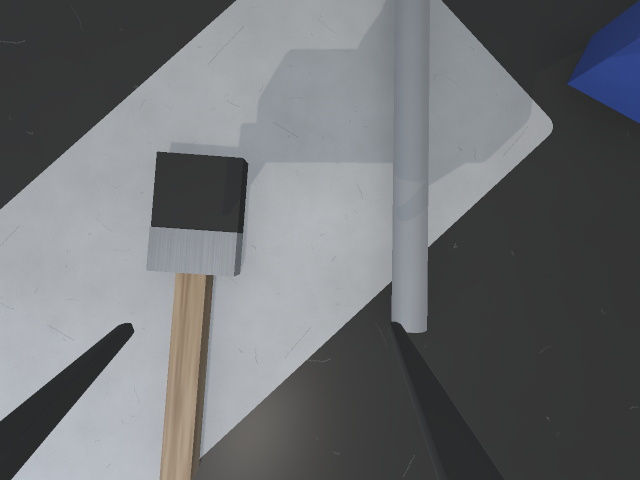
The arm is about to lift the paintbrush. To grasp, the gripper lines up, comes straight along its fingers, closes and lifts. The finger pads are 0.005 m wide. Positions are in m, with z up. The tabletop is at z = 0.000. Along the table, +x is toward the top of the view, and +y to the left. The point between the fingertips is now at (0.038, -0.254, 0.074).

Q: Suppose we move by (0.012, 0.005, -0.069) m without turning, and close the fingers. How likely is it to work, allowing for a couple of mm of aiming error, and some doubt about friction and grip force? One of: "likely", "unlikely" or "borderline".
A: unlikely

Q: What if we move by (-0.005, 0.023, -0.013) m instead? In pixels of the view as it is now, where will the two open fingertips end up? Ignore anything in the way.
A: (99, 329) and (326, 328)

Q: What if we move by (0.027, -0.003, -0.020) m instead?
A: (172, 252) and (384, 251)

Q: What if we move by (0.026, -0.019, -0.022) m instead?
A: (209, 254) and (417, 254)
